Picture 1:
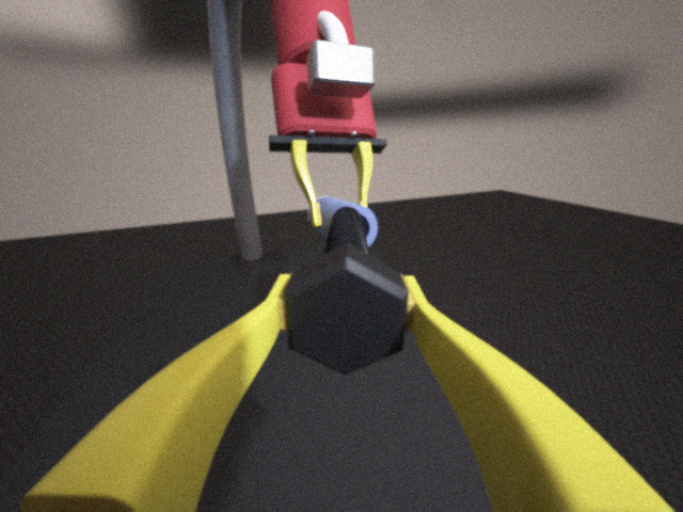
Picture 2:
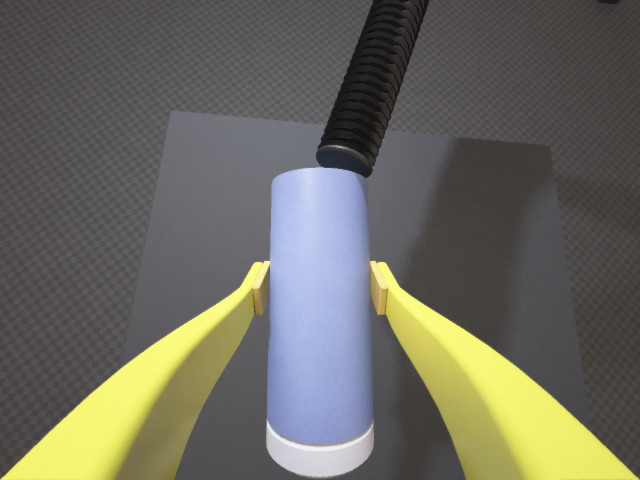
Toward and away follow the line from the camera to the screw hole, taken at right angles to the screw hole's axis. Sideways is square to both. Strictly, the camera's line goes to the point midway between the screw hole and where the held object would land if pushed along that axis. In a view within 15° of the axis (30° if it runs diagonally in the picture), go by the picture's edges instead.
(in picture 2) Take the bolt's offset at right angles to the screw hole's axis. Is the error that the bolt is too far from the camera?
No
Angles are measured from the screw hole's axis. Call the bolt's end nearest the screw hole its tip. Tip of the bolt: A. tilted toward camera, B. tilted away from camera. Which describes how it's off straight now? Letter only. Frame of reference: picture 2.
A
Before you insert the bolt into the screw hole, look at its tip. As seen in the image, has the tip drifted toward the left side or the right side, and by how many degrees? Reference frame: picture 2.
The left side, 19 degrees
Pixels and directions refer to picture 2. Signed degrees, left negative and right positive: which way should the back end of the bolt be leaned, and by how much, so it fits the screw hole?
-19°
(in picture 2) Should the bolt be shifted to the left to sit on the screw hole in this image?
Yes
